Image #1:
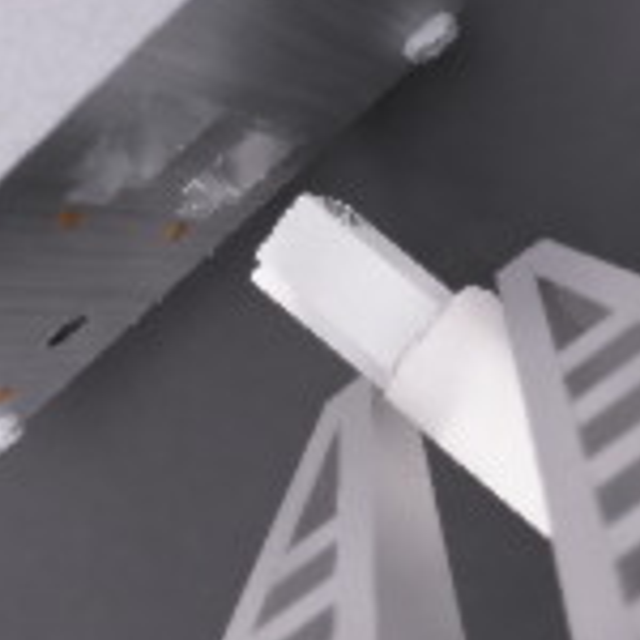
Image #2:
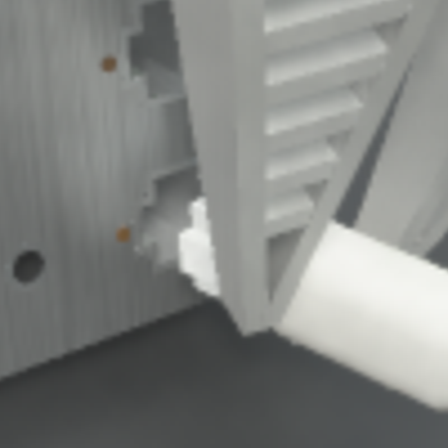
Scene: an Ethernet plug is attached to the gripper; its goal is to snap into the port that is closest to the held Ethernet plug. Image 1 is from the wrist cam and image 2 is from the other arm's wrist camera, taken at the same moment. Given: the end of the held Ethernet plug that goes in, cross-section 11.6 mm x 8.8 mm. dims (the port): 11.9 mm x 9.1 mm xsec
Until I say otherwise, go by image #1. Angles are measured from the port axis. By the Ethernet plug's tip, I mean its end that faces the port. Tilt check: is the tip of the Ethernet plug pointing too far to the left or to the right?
left
